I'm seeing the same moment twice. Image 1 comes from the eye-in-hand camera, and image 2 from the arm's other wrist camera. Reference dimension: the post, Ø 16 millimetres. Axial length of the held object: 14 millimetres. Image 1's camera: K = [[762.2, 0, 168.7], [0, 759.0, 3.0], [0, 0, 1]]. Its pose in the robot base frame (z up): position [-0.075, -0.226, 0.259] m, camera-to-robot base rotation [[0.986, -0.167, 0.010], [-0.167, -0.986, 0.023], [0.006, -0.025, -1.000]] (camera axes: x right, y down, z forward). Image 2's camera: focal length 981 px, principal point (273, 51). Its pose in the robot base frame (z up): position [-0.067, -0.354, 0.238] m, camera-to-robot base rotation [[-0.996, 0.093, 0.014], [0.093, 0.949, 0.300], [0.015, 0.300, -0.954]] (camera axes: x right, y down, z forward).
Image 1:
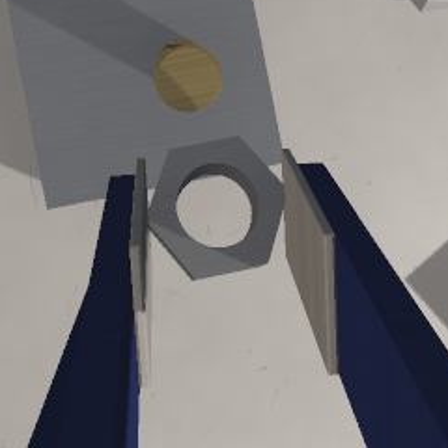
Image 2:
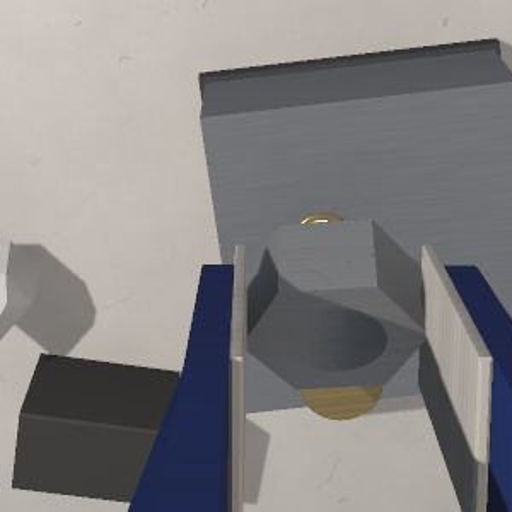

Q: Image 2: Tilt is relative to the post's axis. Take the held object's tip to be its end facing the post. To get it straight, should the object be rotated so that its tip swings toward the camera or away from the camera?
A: Away from the camera
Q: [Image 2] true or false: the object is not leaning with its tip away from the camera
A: true
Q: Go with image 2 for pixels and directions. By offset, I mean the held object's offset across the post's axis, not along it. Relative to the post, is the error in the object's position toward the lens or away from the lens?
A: Toward the lens
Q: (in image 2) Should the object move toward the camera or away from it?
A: away
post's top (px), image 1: (188, 78)
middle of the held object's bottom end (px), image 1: (213, 212)
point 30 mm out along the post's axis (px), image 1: (193, 90)
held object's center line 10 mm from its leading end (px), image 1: (216, 206)
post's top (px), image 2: (341, 386)
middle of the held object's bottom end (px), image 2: (331, 271)
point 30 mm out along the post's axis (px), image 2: (357, 507)
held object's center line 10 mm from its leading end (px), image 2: (333, 321)
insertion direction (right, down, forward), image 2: [-0.01, -0.30, 0.95]
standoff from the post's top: 8.4 mm
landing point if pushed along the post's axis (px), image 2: (328, 247)
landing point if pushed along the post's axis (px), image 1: (211, 203)
